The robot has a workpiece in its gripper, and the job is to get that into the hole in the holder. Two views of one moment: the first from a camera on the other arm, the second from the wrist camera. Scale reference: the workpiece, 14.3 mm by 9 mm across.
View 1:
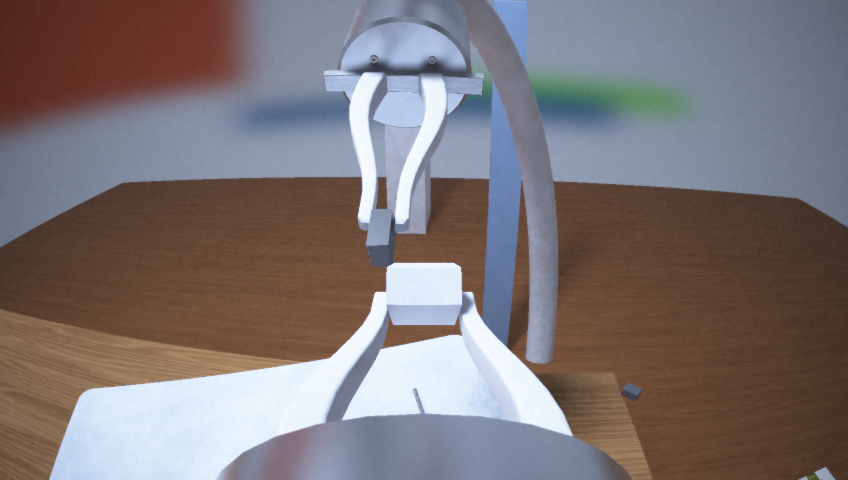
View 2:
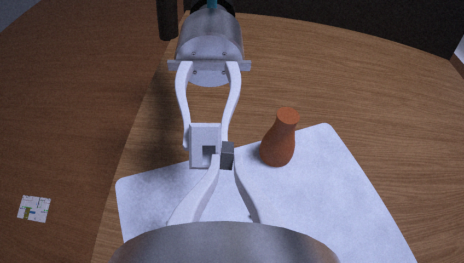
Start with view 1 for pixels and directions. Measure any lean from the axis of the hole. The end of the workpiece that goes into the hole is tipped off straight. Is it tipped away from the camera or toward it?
toward
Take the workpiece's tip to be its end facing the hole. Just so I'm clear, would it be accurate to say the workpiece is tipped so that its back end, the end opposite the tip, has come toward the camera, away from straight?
No
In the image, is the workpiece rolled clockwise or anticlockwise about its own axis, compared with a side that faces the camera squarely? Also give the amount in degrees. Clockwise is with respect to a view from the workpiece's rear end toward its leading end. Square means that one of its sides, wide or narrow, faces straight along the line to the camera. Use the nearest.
clockwise, 13°
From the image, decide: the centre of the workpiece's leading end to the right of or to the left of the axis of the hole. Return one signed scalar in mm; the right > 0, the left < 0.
-15
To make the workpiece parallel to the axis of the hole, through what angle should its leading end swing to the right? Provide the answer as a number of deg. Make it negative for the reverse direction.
4
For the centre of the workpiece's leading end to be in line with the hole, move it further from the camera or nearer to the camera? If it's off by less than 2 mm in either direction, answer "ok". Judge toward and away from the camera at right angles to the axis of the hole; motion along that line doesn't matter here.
further
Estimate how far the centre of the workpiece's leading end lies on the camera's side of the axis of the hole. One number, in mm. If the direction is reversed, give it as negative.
5
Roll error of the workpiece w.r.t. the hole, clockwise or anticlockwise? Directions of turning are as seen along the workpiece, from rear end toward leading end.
clockwise
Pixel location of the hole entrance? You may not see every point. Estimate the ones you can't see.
(415, 281)
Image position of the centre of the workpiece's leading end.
(379, 257)
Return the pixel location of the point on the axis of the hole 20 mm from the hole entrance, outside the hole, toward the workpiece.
(415, 235)
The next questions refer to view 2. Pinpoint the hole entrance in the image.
(208, 155)
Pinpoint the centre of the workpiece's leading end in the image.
(227, 149)
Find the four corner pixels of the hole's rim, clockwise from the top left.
(202, 145), (215, 145), (215, 165), (202, 165)
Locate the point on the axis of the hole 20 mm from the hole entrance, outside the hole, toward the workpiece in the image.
(208, 160)
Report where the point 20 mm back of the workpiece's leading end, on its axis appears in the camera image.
(226, 161)
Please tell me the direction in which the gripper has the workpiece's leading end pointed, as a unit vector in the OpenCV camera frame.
[-0.01, -0.37, 0.93]
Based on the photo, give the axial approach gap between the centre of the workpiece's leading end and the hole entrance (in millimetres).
8 mm
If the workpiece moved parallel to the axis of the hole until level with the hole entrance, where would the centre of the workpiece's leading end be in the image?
(226, 147)
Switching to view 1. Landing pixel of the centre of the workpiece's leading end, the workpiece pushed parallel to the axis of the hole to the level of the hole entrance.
(378, 276)
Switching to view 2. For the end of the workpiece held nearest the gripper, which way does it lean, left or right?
left
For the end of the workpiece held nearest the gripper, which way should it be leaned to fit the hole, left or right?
right
